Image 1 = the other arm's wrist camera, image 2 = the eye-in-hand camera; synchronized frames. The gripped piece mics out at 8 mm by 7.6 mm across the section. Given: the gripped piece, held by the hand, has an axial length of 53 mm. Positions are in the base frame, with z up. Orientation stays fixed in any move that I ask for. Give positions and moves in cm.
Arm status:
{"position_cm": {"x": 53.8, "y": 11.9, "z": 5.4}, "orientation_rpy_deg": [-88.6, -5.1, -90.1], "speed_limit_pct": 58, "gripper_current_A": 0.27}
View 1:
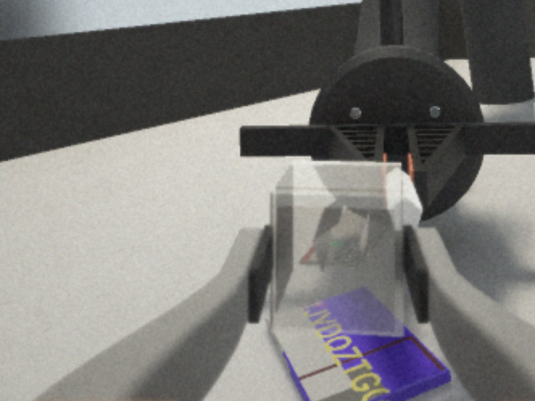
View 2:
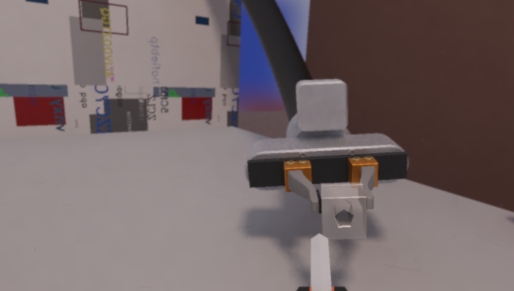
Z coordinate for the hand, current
5.4
